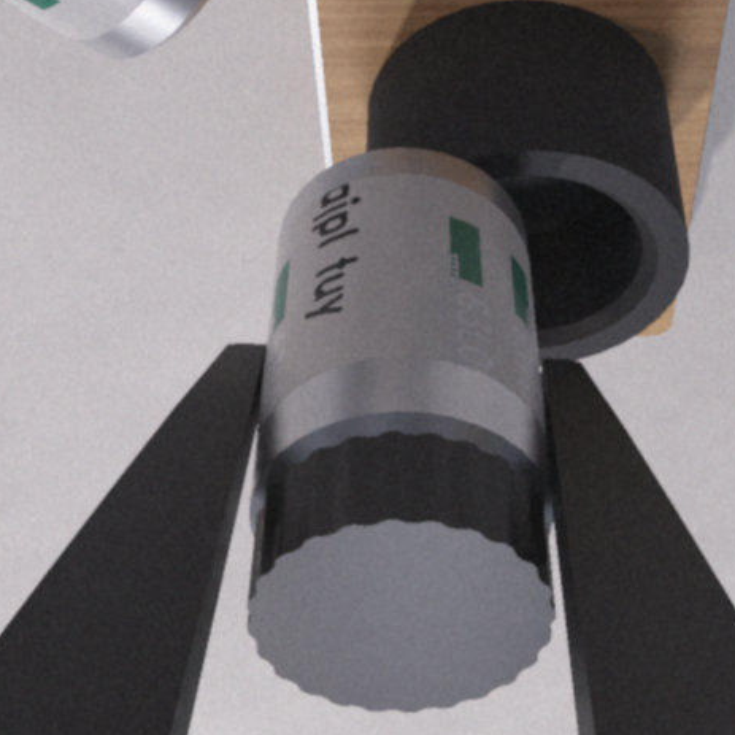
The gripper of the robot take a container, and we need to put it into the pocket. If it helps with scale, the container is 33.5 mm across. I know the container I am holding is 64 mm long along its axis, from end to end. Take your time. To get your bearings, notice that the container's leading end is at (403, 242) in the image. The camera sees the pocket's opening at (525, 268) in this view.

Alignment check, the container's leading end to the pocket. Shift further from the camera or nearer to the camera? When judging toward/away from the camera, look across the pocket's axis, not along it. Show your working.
Leading end at (403, 242), pocket at (525, 268)
Gap along the axis ≈ 6.1 mm
Pushed straight in, it lands at (403, 209)
Its miss has a component of 62.4 px nearer to the camera
Scale that way ≈ 4.73 px/mm
Offset = 62.4 / 4.73 = 13.2 mm
=> Further
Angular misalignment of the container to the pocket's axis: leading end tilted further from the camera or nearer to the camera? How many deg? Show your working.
Leading end at (403, 242)
50 mm back along its center line: (402, 519)
If it were straight, that would be at (399, 565)
The difference has a component of 40.4 px nearer to the camera
At about 4.57 px/mm, that's 40.4 / 4.57 = 8.8 mm
Its back end leans asin(8.8 / 50) = 10° that way, so its leading end points further from the camera
=> 10° further
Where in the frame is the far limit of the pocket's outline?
(524, 341)
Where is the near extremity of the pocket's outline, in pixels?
(527, 186)
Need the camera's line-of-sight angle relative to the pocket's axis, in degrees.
49
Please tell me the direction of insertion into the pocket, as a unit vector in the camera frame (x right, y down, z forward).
[-0.02, -0.78, 0.63]
